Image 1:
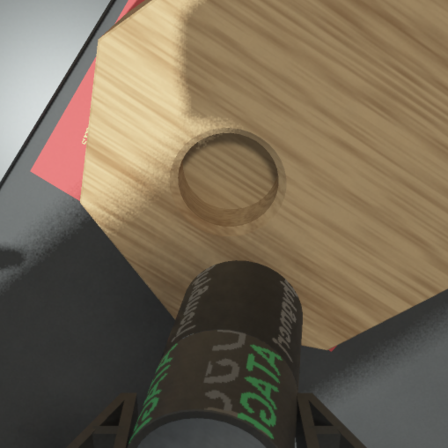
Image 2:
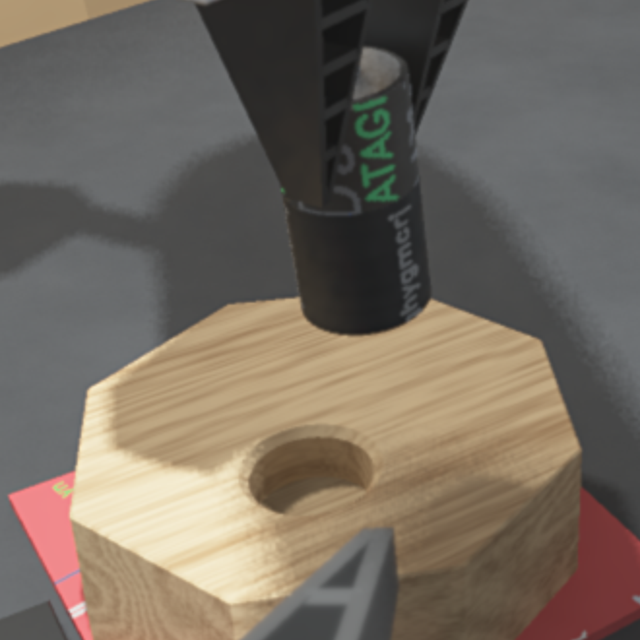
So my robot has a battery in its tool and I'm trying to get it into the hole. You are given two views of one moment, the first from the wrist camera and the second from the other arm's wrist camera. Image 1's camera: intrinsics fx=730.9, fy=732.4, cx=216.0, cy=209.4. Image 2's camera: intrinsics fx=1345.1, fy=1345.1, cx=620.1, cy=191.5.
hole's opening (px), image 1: (227,183)
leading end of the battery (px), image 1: (241,314)
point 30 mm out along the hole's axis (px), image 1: (220,235)
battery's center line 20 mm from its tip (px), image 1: (230,368)
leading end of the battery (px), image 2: (366,298)
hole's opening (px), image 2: (311,467)
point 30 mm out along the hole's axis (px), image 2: (302,351)
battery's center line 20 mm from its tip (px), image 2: (355,214)
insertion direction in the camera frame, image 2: [-0.04, 0.89, 0.46]
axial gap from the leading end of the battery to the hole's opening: 42.6 mm
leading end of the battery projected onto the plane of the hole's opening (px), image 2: (375,467)
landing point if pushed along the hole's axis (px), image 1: (248,227)

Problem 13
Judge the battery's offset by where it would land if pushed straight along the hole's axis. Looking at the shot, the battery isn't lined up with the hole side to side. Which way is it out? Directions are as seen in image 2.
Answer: Right

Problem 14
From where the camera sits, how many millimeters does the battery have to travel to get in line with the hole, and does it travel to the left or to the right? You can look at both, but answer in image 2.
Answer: 13.5 mm, to the left

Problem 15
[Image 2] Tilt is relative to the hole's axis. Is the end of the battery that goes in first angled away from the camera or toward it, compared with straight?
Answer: away

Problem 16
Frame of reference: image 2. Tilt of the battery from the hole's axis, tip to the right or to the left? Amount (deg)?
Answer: 4 deg right

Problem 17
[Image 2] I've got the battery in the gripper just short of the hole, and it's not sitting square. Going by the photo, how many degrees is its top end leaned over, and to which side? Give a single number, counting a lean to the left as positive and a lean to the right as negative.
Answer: 4°

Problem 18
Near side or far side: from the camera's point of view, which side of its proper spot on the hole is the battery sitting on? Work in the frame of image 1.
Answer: Far side

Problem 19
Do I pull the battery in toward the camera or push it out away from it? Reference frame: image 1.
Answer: Pull it in toward the camera, 11.9 mm.
